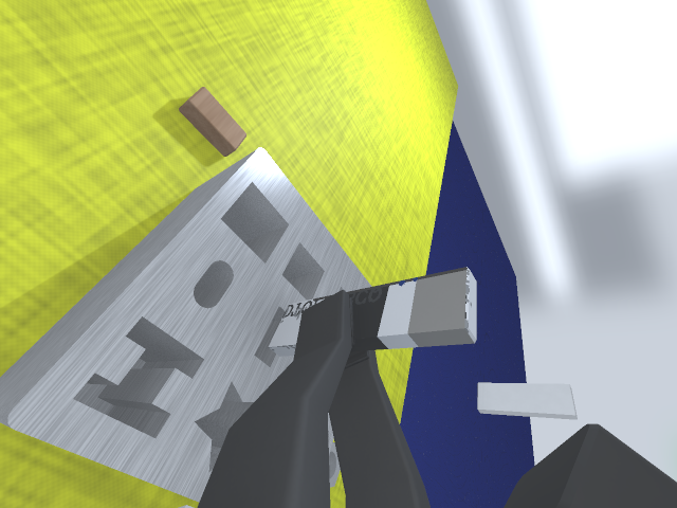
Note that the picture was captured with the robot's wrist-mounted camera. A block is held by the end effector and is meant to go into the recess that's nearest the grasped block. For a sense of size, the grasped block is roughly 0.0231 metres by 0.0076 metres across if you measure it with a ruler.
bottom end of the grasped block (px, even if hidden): (283, 329)
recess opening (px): (274, 335)
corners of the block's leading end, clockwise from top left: (288, 306), (296, 313), (278, 354), (268, 346)
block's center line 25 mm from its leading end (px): (323, 323)
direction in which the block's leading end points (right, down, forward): [-0.77, 0.24, 0.59]
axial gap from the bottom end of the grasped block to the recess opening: 2 mm
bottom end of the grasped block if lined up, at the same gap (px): (277, 335)
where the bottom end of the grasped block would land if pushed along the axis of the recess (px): (280, 329)
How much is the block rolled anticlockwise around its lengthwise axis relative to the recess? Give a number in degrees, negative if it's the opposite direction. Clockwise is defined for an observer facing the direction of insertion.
0
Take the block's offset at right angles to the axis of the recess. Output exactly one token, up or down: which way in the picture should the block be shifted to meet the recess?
down
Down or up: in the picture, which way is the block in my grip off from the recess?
up
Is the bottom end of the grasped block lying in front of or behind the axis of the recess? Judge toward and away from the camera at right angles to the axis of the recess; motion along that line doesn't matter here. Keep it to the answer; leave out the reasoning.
behind
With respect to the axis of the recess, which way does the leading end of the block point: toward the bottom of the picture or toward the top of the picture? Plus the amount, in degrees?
1° down
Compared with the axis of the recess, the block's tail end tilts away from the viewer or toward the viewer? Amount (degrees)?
2° toward
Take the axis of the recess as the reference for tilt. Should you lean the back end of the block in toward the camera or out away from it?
away
